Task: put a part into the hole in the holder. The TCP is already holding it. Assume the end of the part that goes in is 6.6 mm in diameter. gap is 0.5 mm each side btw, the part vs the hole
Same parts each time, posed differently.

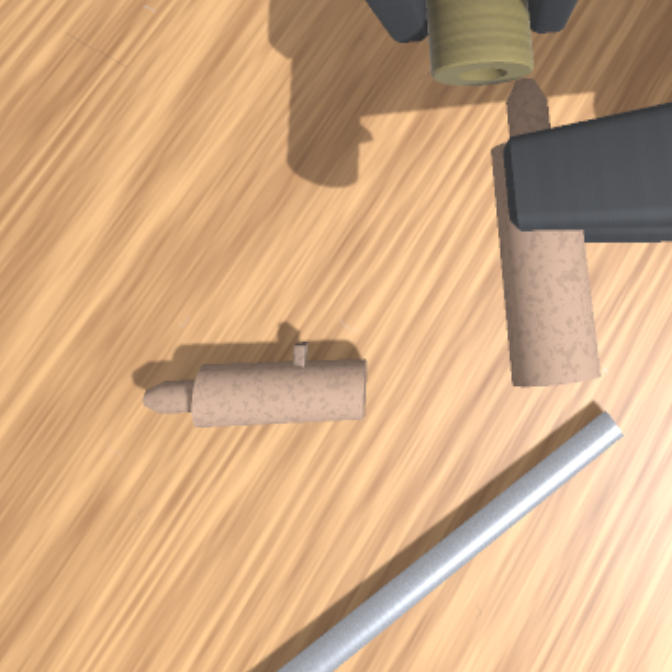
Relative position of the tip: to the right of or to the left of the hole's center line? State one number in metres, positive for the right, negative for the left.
+0.0064
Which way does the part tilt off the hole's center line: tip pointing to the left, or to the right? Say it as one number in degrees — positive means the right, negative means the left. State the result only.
-1
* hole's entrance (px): (483, 74)
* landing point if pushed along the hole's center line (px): (524, 79)

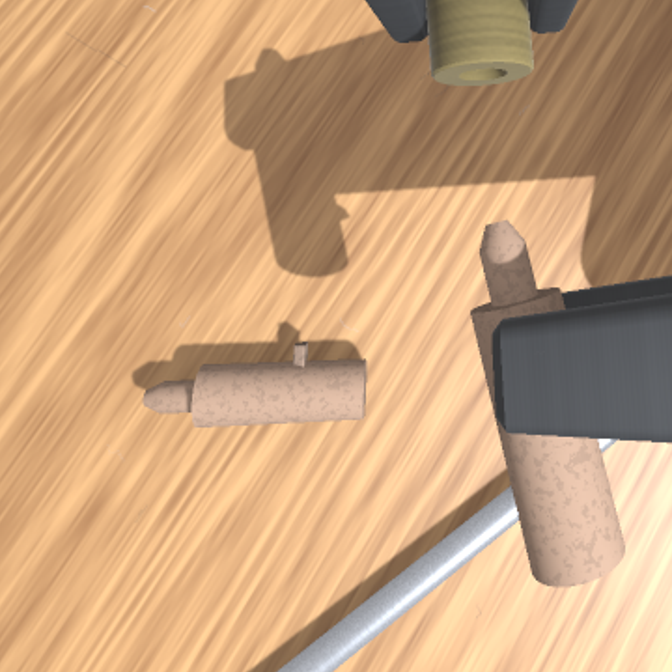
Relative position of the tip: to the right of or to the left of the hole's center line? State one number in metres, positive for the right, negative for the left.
+0.0001
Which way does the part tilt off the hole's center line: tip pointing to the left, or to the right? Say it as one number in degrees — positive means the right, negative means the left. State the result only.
-9
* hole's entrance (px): (483, 74)
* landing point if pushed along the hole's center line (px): (483, 66)

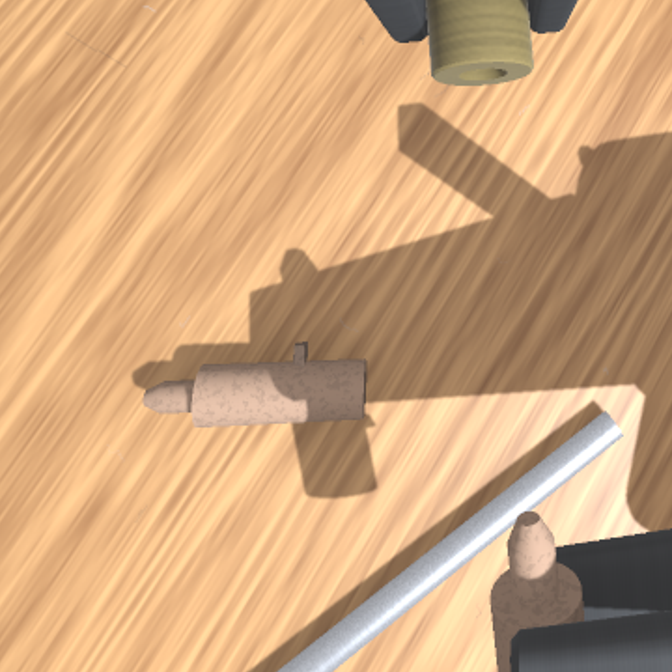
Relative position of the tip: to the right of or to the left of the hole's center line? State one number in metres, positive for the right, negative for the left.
+0.0010
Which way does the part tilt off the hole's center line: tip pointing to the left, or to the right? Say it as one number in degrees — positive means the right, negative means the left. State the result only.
-1
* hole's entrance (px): (483, 74)
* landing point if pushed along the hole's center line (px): (489, 72)
